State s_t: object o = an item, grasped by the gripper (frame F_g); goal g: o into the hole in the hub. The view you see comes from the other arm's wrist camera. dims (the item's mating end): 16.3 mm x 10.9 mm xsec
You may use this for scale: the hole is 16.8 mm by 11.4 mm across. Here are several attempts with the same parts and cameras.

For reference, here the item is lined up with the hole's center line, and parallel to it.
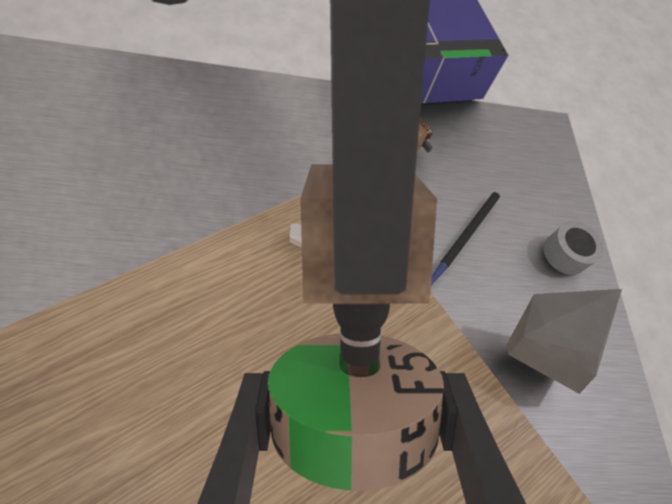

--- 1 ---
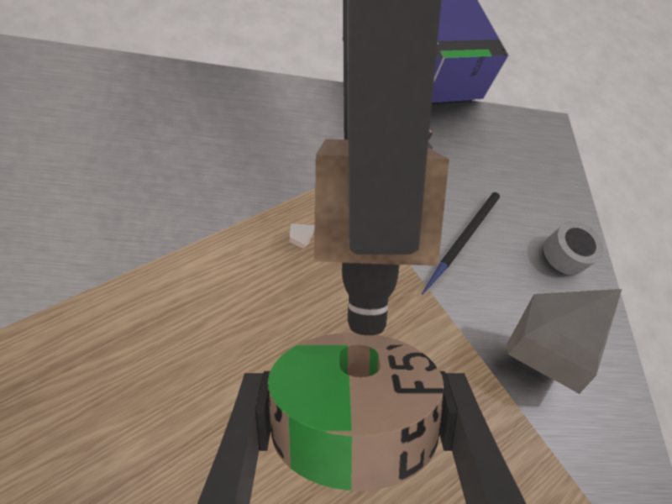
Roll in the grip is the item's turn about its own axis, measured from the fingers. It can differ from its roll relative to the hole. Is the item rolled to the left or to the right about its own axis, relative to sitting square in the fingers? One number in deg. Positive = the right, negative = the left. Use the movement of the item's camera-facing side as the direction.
-1
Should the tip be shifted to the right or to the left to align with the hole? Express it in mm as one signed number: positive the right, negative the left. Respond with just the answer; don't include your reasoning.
-1.7
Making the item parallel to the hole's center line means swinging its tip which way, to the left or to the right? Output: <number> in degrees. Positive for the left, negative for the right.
-2
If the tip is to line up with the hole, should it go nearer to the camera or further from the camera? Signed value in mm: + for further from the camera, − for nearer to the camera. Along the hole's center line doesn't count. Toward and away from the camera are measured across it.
-3.9
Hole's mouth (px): [359, 360]

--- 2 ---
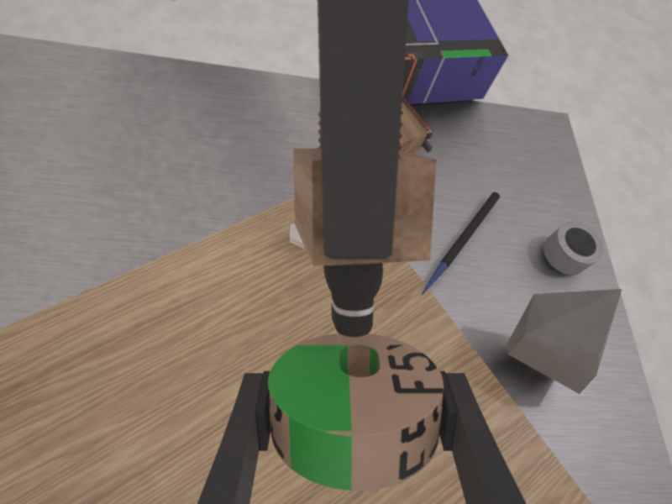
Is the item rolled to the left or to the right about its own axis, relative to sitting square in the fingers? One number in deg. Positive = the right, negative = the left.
11
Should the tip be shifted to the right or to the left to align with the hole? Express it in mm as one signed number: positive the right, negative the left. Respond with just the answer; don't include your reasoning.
2.4
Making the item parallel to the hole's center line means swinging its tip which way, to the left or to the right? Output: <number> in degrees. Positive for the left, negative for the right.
0
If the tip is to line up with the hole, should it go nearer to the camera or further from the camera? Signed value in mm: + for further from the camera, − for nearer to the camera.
-5.5
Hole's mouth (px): [359, 360]

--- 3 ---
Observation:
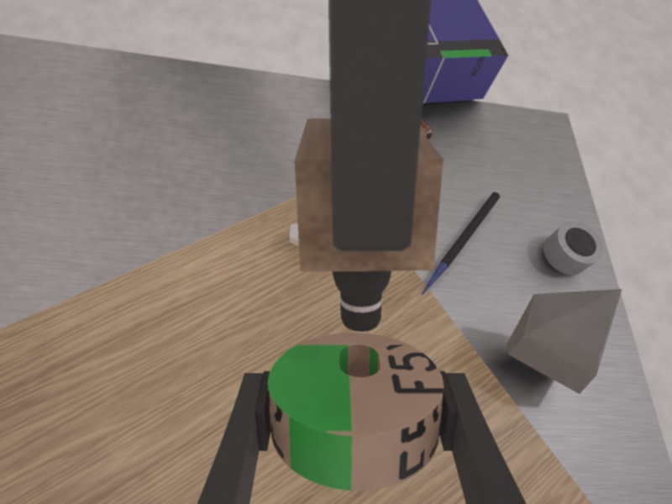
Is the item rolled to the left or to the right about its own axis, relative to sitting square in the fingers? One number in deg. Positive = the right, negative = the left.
0
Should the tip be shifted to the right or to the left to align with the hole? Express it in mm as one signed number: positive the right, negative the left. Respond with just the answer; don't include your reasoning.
0.0
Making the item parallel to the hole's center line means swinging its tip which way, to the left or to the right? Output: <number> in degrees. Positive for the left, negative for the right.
0
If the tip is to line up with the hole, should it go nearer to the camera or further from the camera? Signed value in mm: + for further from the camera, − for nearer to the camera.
0.0
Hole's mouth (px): [359, 360]

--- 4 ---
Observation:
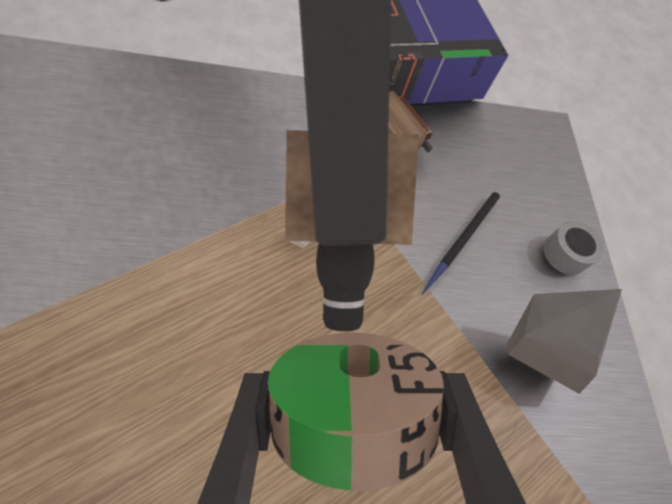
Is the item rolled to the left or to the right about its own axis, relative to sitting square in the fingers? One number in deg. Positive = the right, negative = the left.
0
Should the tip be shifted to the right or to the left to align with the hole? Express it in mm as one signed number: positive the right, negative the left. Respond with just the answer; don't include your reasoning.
4.9
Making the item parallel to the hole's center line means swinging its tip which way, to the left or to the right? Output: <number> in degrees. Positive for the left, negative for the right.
-2
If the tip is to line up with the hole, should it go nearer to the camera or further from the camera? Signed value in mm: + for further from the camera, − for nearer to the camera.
0.5
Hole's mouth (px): [359, 360]

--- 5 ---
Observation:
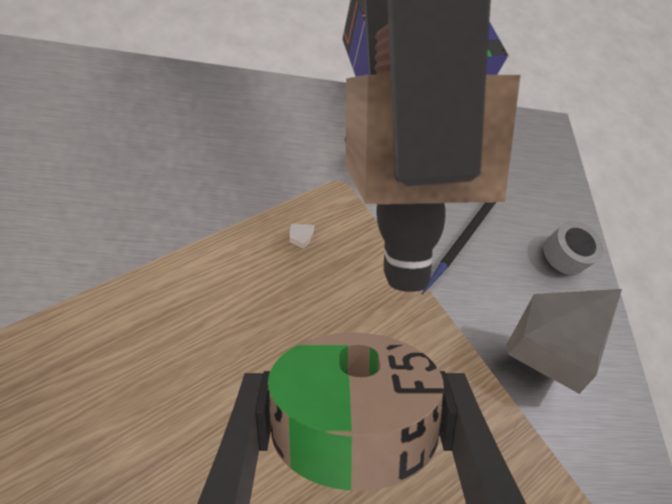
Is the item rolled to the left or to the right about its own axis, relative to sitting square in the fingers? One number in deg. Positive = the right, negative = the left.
4
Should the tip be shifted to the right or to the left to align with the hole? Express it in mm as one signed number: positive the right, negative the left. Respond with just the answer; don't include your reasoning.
-11.7
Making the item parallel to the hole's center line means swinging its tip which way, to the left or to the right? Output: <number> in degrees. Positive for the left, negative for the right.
0
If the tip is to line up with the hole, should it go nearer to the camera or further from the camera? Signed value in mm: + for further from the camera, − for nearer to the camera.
2.4
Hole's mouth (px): [359, 360]

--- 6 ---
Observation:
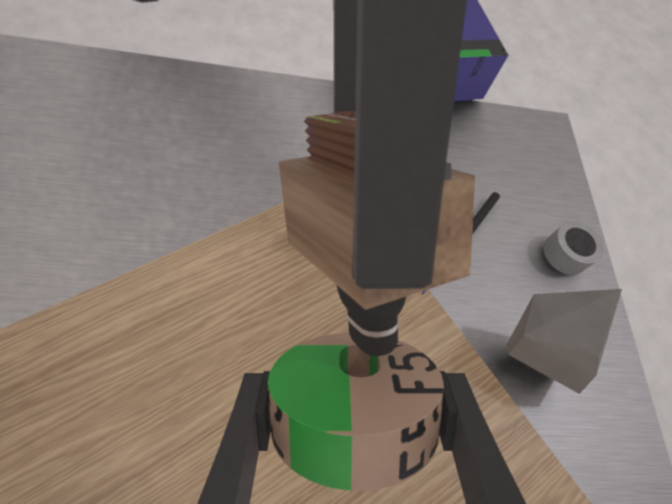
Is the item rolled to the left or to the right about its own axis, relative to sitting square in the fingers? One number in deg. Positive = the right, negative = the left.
22
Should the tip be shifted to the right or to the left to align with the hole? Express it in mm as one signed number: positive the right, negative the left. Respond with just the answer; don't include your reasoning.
-3.7
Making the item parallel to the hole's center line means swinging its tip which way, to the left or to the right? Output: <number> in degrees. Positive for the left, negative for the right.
4
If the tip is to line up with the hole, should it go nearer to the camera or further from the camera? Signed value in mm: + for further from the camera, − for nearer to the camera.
-0.3
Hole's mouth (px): [359, 360]

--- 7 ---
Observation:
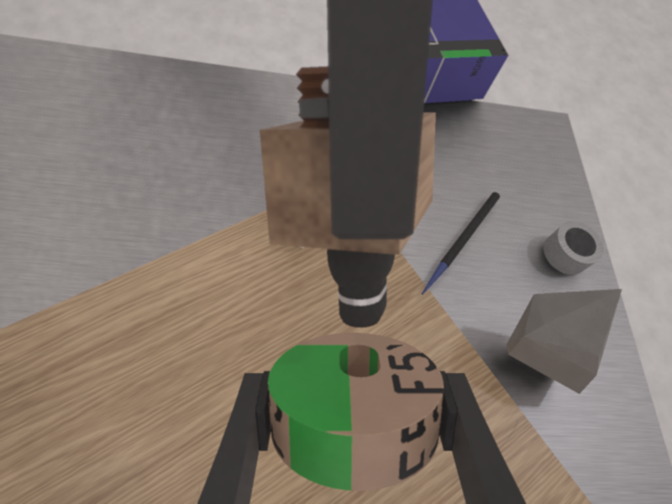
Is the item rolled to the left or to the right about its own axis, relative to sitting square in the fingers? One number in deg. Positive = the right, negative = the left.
-19
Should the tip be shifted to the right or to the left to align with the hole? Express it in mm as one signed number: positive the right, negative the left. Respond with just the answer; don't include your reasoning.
-0.8
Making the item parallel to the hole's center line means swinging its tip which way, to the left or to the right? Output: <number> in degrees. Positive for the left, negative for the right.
2
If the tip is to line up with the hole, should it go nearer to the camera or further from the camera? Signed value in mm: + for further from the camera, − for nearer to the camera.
4.9
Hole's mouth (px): [359, 360]
